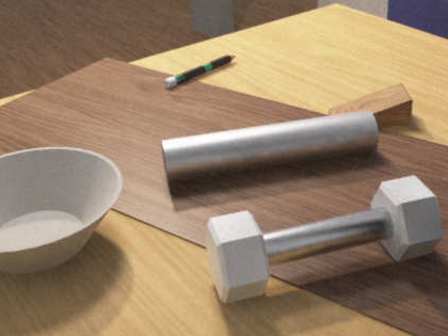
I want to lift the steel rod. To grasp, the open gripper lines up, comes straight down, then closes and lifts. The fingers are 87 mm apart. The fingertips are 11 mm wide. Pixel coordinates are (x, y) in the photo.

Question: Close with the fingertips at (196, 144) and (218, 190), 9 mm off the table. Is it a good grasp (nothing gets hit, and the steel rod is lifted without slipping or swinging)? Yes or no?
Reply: No
